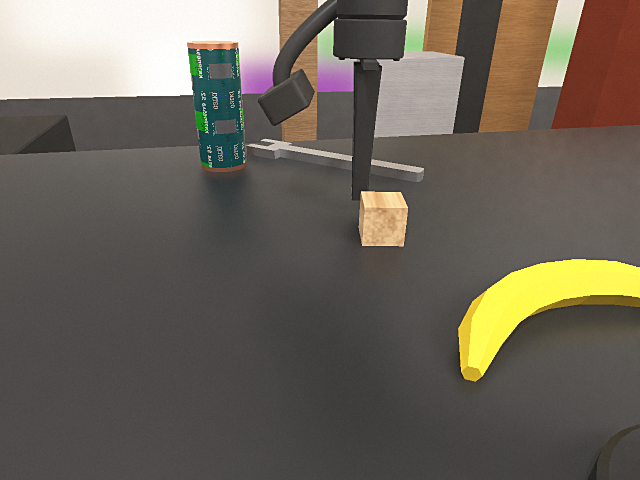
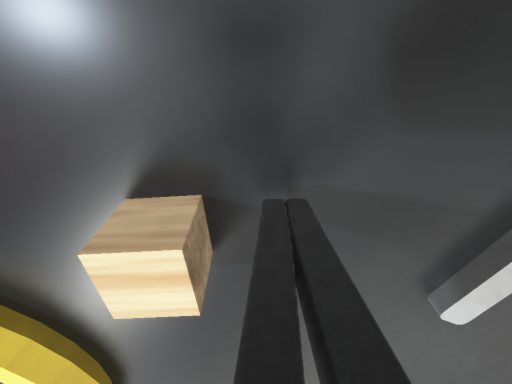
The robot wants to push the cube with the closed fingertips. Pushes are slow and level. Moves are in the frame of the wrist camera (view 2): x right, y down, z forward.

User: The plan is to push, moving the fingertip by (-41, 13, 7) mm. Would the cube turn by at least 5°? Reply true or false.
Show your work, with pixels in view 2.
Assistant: The push goes from (284, 215) to (179, 246).
In view 2, it goes mostly left.
The center of mass is at (160, 253). Projected to the push's height, it's at (161, 249).
The push's line passes through the center of mass.
Pushing left, through the center of mass, slides it with almost no turn.
Answer: false

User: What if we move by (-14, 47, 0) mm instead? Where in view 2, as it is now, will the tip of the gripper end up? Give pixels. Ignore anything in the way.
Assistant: (247, 339)

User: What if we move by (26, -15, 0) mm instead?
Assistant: (352, 176)
